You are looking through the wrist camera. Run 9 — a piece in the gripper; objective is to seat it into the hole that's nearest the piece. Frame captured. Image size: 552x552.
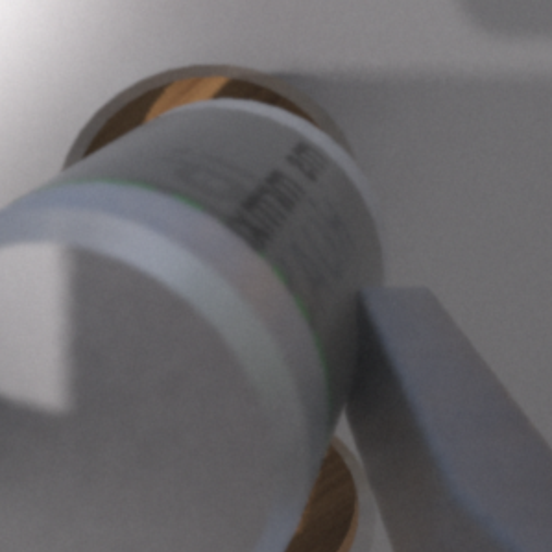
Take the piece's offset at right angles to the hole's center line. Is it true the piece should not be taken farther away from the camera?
No
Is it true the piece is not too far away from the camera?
Yes
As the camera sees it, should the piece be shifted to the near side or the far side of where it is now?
the far side
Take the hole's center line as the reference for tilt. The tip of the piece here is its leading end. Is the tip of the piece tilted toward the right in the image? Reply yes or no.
yes
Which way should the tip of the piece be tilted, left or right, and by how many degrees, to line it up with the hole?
Left, 19.7 degrees
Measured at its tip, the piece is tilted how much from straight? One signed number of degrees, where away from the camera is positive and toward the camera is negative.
+4.3°
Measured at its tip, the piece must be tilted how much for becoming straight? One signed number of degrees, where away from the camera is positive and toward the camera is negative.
-4.3°
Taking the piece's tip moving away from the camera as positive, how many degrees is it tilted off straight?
4.3°
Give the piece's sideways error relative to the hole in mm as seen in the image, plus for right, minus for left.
+3 mm
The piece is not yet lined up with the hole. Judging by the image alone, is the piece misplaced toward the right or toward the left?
Toward the right
